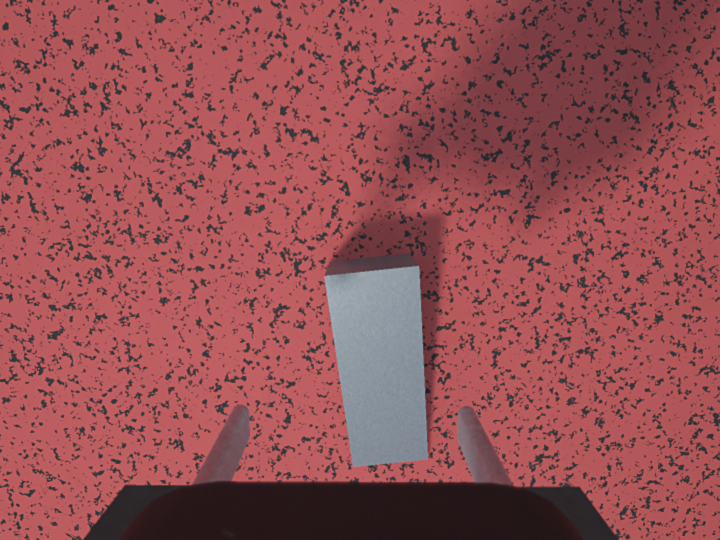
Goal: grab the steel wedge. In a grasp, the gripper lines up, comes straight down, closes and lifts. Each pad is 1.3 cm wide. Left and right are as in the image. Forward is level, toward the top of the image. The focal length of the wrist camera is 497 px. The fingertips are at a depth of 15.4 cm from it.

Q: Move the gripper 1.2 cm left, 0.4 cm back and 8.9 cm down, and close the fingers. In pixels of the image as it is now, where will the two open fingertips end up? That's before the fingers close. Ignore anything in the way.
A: (263, 342) and (394, 343)

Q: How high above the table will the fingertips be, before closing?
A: 1.7 cm

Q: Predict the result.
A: A finger hits the steel wedge on the way in.
